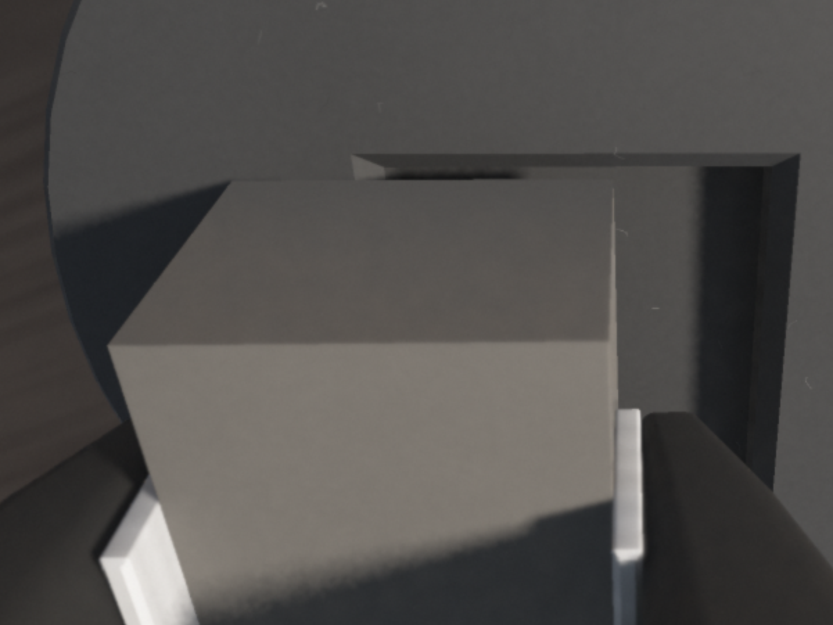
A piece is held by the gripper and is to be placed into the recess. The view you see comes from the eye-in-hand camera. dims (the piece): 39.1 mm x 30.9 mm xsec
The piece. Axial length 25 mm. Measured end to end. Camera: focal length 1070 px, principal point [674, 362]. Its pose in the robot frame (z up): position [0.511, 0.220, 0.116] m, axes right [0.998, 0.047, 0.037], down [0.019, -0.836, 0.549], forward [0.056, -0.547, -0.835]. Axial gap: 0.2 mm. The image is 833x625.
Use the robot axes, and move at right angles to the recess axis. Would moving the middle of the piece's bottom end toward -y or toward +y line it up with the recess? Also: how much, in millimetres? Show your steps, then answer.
Move to the right ≈ 12.5 mm, along [0.99, -0.16, 0.00]
Move away from the viewer ≈ -1.8 mm, along [-0.16, -0.99, 0.00]
y: 12.5 × -0.16 + -1.8 × -0.99 = -0.2 mm
So: -y, 0.2 mm
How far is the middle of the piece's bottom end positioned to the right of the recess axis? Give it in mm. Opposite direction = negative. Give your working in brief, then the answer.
Leading end at [449, 377], recess at [586, 380]
Gap along the axis ≈ 0.2 mm
Pushed straight in, it lands at [449, 376]
Its miss has a component of 136.3 px to the left
Scale that way ≈ 10.93 px/mm
Offset = 136.3 / 10.93 = 12.5 mm
So: -12.5
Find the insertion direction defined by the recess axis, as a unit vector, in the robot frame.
[0.00, 0.00, -1.00]
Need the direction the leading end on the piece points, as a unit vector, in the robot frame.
[0.00, 0.00, -1.00]
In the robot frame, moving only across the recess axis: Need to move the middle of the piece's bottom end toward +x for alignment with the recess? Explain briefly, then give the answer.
Move to the right ≈ 12.5 mm, along [0.99, -0.16, 0.00]
Move away from the viewer ≈ -1.8 mm, along [-0.16, -0.99, 0.00]
x: 12.5 × 0.99 + -1.8 × -0.16 = 12.7 mm
So: Yes
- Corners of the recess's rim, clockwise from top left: [379, 177], [774, 175], [749, 540], [434, 545]
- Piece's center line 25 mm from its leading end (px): [400, 570]
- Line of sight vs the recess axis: 34°
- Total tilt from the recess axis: 0°
